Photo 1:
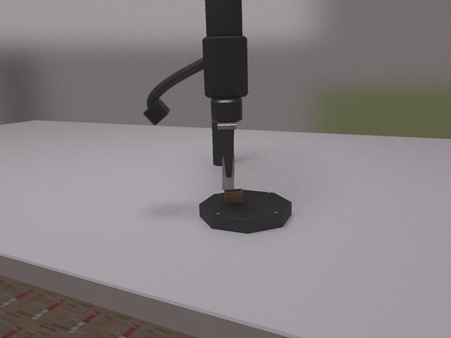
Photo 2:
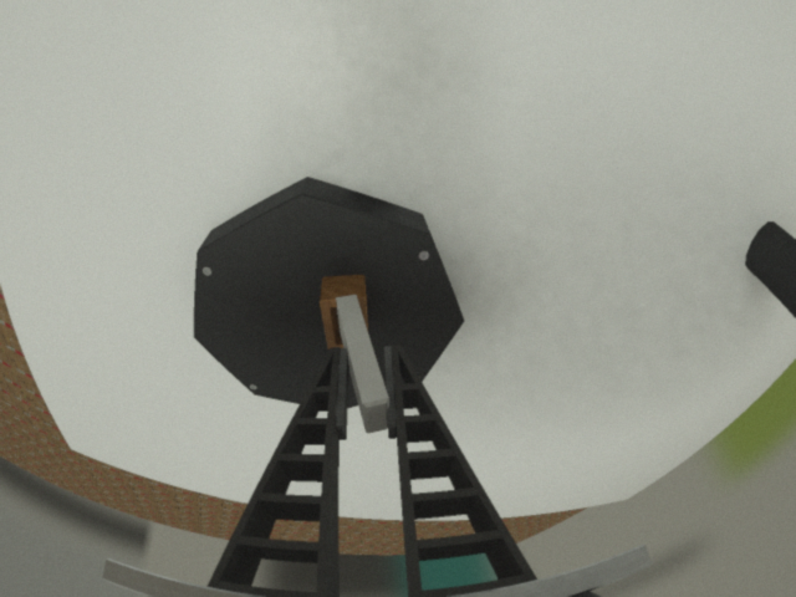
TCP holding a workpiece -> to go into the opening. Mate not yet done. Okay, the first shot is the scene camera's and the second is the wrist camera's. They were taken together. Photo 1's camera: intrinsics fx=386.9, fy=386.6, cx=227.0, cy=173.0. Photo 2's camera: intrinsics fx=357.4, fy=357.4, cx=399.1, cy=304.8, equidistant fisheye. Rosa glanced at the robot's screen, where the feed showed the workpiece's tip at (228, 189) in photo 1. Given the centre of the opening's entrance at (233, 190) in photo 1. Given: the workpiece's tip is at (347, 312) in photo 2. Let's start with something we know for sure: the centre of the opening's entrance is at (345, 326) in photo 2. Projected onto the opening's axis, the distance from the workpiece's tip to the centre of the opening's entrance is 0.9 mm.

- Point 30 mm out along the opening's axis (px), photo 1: (233, 169)
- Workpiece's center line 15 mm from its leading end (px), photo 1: (228, 179)
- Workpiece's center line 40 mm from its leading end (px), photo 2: (372, 401)
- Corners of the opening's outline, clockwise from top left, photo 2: (329, 307), (357, 305), (360, 343), (335, 345)
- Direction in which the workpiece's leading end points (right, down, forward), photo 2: [-0.28, -0.64, 0.71]
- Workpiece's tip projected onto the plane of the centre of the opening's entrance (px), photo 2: (347, 310)
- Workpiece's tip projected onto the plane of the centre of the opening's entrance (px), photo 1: (228, 190)
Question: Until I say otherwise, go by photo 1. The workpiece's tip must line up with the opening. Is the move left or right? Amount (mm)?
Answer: Right, 8 mm
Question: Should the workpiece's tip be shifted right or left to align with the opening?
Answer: Right
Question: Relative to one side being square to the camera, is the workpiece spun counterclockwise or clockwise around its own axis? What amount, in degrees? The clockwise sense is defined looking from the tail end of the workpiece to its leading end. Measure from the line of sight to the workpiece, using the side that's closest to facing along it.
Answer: Unclear from this view: probably between 14.0 degrees clockwise and 25.0 degrees counterclockwise. I'd look again from closer, or from another side.
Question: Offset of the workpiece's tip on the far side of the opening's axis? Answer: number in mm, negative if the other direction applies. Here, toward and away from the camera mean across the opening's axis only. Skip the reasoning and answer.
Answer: 1
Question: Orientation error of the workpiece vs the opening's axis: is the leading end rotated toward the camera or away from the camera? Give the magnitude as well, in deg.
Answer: Toward, 10.0 degrees
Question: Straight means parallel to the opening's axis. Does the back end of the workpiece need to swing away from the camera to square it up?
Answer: No
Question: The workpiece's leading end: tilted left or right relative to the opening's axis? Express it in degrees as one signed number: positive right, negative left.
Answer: -2.1
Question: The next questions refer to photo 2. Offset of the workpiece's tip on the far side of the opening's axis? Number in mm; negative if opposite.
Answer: -8
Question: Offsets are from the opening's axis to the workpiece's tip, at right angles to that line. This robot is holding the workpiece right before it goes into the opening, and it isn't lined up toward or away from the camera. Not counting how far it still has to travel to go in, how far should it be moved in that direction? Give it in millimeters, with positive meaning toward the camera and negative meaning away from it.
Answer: -8 mm
